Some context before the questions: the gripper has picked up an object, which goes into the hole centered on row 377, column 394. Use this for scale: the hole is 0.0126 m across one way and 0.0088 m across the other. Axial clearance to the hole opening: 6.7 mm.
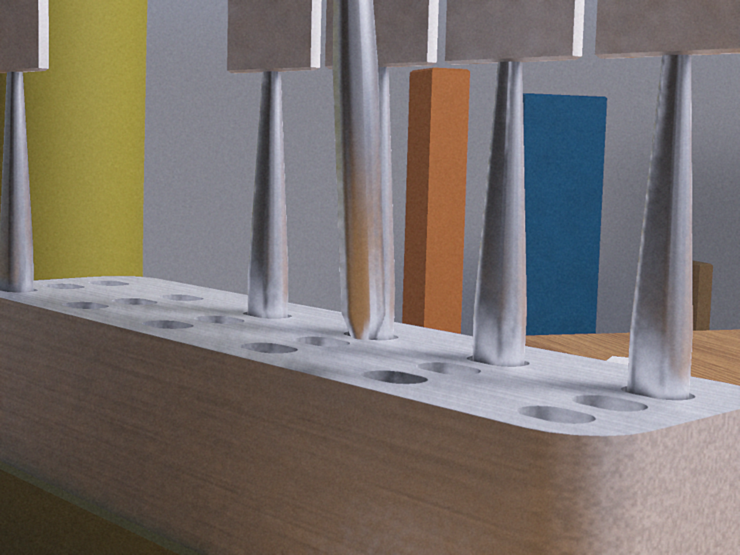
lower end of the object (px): (364, 336)
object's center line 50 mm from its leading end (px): (354, 37)
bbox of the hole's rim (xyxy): [361, 370, 428, 384]
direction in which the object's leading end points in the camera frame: [0.03, 0.99, 0.12]
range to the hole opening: 20.4 cm
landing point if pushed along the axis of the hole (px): (362, 375)
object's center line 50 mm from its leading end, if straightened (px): (372, 37)
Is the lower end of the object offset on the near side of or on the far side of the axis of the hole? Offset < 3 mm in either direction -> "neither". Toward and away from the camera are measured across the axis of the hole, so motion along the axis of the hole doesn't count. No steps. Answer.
neither
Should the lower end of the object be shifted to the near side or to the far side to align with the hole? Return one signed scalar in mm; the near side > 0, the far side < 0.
0
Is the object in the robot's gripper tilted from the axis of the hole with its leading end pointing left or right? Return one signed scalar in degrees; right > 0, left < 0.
3
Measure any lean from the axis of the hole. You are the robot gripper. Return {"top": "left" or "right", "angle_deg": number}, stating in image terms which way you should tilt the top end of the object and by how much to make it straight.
{"top": "right", "angle_deg": 3}
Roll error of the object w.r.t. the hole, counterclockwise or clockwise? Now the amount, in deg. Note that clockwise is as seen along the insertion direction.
clockwise, 29°
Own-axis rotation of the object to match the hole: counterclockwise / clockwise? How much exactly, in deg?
counterclockwise, 29°
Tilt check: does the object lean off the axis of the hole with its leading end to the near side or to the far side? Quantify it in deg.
0°
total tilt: 3°
